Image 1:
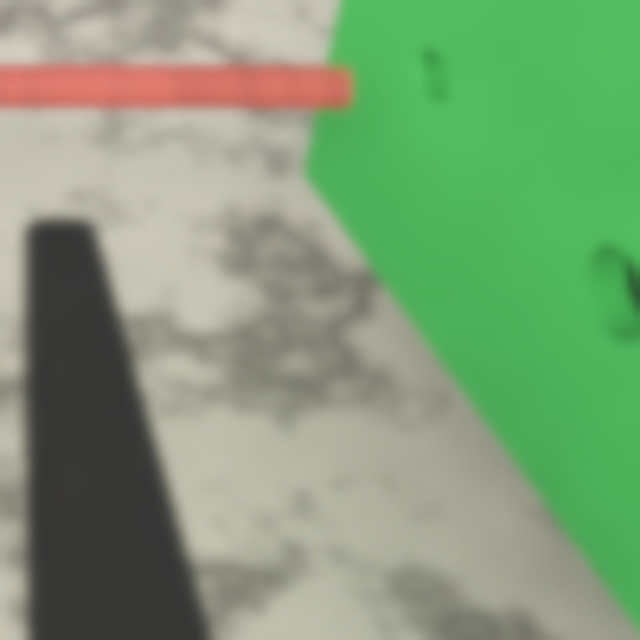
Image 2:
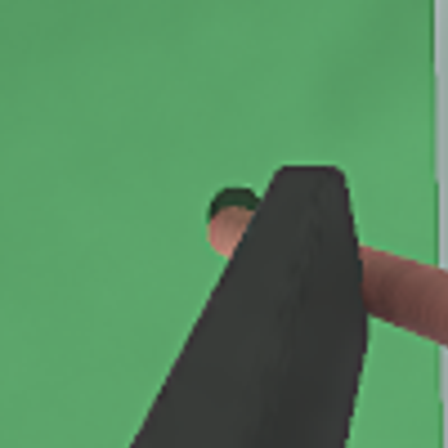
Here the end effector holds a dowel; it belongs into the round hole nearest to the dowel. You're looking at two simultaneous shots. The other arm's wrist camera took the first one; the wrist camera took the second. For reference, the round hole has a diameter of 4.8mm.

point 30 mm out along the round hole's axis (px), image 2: (222, 247)
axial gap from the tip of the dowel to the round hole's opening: 9 mm
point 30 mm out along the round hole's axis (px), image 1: (135, 131)
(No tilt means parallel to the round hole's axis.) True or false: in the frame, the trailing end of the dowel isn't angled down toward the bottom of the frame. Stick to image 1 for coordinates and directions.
True
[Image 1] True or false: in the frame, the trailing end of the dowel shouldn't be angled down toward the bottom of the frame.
False
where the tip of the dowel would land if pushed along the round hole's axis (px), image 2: (236, 222)
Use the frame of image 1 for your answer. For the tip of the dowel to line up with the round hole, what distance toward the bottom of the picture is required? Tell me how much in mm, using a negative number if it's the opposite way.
0
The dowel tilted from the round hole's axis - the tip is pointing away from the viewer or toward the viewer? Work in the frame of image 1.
toward
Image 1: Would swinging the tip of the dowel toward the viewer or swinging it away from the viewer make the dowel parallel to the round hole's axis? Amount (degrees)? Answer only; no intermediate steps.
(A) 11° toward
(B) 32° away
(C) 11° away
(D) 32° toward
C
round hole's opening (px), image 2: (236, 214)
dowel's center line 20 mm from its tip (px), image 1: (127, 87)
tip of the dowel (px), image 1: (345, 88)
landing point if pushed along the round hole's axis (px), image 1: (434, 71)
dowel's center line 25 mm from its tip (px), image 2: (312, 259)
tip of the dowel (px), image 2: (232, 231)
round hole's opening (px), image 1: (433, 77)
